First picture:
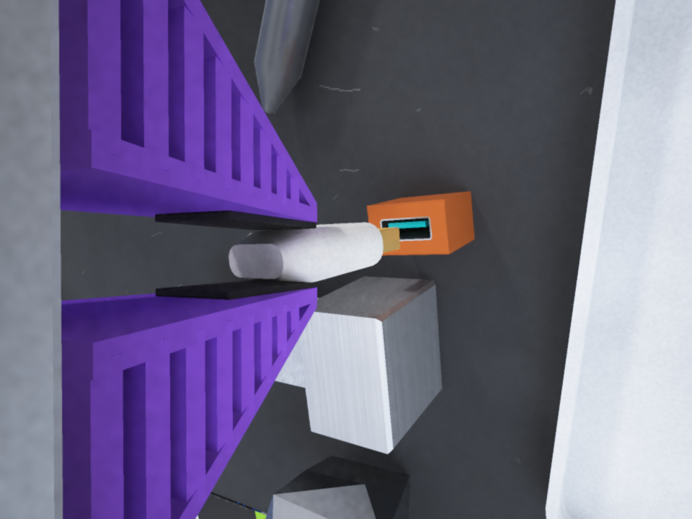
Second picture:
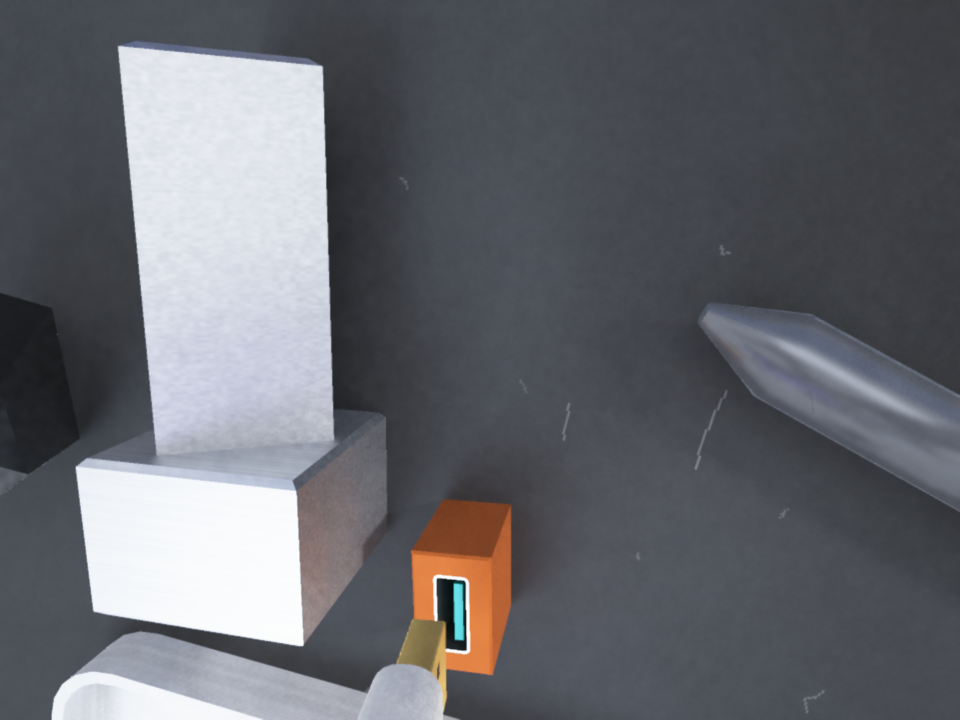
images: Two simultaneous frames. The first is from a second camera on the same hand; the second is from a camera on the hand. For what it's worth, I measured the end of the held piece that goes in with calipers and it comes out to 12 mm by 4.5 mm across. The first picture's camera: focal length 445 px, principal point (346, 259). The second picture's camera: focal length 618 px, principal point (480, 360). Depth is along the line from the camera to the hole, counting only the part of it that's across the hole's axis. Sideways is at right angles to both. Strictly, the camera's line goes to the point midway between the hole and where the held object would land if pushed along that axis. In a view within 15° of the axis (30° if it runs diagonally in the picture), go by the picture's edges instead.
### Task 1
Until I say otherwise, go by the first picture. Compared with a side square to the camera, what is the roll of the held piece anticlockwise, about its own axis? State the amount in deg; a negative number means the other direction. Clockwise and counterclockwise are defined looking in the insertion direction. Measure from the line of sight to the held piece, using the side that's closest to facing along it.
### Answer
-8
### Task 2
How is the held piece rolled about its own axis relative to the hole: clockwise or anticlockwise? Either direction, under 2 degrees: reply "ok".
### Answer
ok
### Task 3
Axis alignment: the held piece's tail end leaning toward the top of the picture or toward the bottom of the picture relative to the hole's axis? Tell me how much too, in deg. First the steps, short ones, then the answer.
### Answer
Tip at (374, 238)
30 mm back along its center line: (280, 256)
If it were straight, that would be at (283, 272)
The difference has a component of 15.8 px toward the top of the picture
At about 6.28 px/mm, that's 15.8 / 6.28 = 2.5 mm
Its tail end leans asin(2.5 / 30) = 5° that way, so its tip points toward the bottom of the picture
=> Up, 5 degrees
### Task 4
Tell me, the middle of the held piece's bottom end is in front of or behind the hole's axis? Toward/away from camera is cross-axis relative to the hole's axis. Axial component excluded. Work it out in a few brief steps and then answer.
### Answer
The first picture: tip at (374, 238), hole at (405, 229)
The second picture: tip at (429, 658), hole at (451, 614)
Let g be the gap along the axis, d the offset away from the first picture's camera, and s the offset downward in the first picture
s ≈ -0.4 mm
In the first picture it looks 6.7 mm out along the axis: 0.46 g + 0.89 d = 6.7
In the second picture it looks 6.2 mm out along the axis: 0.6 g - 0.64 d + 0.48 s = 6.2
Solving: g = 12.0 mm, d = 1.3 mm
=> Behind
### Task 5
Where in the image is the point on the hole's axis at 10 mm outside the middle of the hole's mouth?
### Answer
(385, 236)
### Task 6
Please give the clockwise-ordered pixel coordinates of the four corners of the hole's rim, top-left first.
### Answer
(381, 220), (428, 217), (430, 238), (383, 240)
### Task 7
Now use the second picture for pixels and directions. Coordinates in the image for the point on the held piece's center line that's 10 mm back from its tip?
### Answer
(413, 715)
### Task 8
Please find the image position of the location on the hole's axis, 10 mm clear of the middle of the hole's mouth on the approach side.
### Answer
(434, 657)
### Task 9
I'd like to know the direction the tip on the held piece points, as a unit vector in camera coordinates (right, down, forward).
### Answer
[0.12, -0.20, 0.97]
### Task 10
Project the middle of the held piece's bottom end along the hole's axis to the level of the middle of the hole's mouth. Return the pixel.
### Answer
(451, 606)
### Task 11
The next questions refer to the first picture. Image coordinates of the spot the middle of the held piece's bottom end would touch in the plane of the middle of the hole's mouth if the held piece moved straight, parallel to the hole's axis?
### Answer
(399, 229)
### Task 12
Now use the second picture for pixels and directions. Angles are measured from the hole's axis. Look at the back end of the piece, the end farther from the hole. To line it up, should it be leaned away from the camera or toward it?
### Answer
Away
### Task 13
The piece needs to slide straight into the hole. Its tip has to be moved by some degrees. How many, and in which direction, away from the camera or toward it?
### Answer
2 degrees, toward the camera.
